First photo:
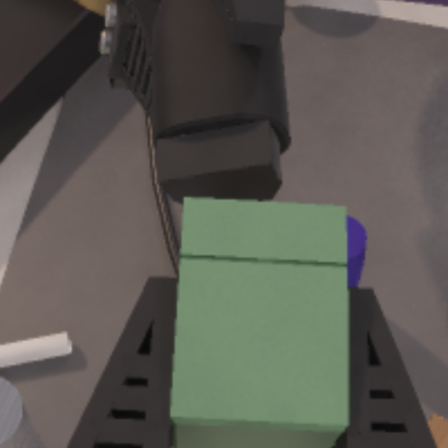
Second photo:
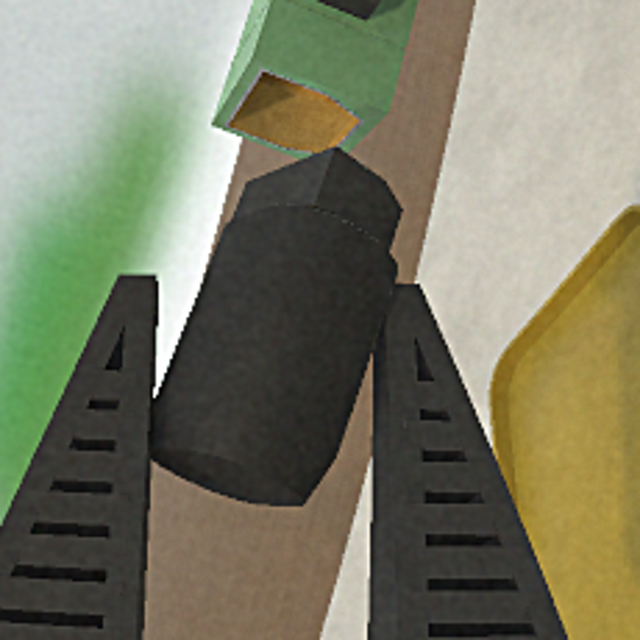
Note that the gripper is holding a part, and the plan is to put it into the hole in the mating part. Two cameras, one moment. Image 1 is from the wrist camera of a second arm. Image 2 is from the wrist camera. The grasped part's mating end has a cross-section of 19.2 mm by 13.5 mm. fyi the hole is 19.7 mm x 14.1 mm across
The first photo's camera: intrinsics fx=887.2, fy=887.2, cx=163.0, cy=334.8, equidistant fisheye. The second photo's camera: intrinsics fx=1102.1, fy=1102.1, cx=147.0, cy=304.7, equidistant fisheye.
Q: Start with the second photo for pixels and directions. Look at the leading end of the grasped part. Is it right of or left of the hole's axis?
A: Right

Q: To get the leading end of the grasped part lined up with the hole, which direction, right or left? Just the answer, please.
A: Left

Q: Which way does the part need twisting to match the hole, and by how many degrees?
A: Counterclockwise, 18°

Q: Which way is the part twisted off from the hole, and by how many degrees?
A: Clockwise, 18°

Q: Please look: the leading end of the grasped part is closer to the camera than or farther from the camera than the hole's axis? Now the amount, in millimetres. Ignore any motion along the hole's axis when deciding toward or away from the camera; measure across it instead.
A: Closer, 4 mm

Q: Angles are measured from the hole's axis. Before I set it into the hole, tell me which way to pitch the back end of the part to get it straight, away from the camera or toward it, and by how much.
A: Away from the camera by 5°

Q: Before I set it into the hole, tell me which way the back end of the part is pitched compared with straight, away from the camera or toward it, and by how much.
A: Toward the camera by 5°

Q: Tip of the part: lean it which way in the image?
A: Left

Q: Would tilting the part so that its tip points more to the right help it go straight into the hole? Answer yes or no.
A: no
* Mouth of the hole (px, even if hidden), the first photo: [260, 229]
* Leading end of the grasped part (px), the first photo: [225, 190]
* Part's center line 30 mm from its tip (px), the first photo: [217, 42]
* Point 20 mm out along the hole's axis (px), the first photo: [262, 122]
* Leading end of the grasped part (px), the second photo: [330, 191]
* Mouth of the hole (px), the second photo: [294, 119]
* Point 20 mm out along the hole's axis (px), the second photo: [251, 257]
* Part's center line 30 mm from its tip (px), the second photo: [250, 410]
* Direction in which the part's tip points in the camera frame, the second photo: [0.37, -0.88, 0.32]
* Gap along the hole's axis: 10 mm
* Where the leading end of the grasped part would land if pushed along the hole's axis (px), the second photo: [350, 120]
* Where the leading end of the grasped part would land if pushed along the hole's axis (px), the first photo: [222, 244]

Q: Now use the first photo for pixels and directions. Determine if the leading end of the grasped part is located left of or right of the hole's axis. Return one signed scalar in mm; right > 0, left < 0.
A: -6

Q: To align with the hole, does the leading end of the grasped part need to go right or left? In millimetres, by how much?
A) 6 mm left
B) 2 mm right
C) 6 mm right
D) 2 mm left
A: C
